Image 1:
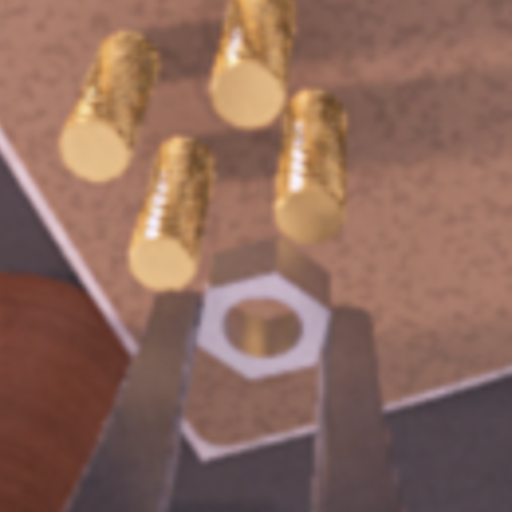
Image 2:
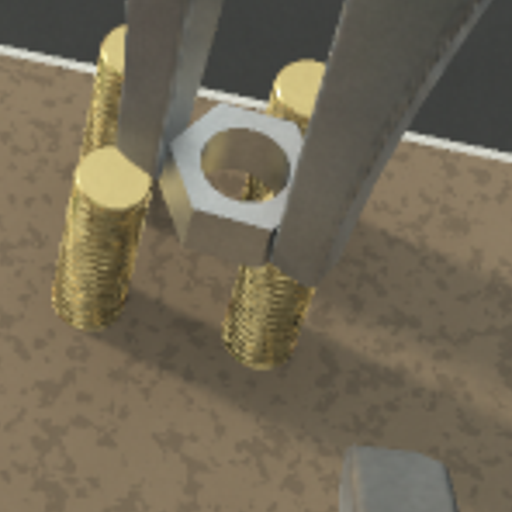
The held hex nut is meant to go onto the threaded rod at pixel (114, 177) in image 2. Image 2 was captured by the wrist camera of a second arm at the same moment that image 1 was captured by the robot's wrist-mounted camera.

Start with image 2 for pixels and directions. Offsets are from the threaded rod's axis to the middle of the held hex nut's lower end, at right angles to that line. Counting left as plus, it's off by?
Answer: -14.9 mm
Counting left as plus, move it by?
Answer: 14.9 mm
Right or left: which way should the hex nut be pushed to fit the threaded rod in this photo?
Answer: It should be pushed to the left.
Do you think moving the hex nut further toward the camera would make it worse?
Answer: Yes
